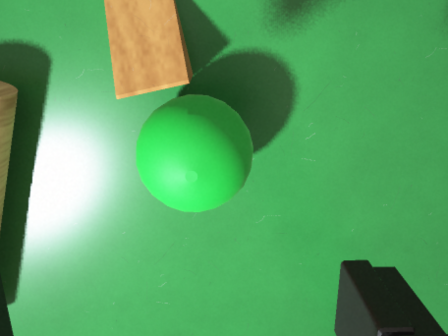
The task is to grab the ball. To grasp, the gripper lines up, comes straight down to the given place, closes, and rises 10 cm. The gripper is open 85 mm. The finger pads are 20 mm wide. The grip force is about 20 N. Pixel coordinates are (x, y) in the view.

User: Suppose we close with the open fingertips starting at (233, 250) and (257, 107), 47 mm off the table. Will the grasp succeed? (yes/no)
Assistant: no
